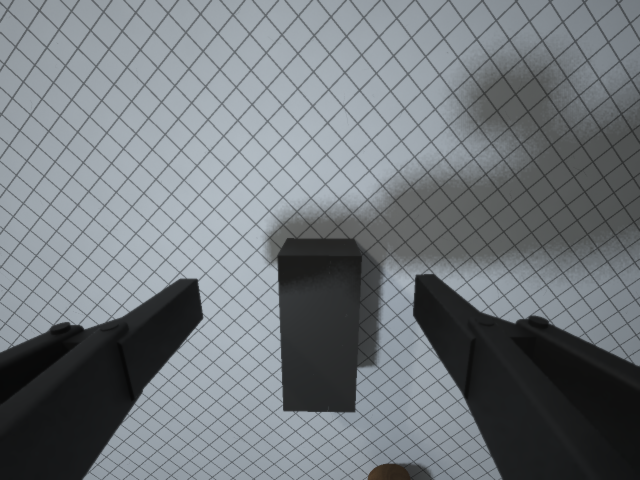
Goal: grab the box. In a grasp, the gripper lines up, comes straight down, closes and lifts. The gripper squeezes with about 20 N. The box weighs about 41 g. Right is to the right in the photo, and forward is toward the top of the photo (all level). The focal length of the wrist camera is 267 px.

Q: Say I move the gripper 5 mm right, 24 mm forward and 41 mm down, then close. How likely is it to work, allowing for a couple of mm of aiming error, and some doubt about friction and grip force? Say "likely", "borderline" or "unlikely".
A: borderline
